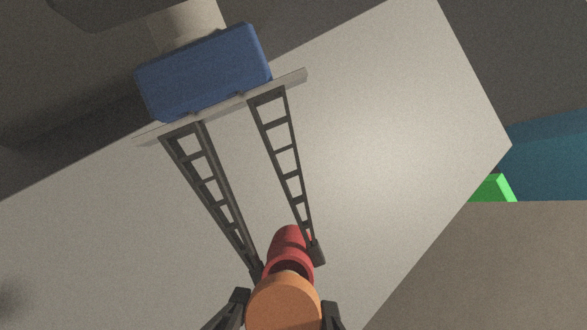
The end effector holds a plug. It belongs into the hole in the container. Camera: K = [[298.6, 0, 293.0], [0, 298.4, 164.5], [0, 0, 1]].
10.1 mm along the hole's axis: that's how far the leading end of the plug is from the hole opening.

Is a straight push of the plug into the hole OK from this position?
Yes. It's lined up and straight, so guide it straight in.
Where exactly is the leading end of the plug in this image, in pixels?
[286, 287]
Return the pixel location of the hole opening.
[287, 280]
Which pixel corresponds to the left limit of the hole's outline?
[266, 277]
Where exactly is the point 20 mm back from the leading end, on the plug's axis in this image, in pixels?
[284, 303]
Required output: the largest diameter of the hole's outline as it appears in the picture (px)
43 px
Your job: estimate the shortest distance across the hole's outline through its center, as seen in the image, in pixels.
42 px
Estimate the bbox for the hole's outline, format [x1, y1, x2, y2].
[266, 259, 309, 302]
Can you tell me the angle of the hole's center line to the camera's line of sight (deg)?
23°
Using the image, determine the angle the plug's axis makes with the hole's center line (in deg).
0°
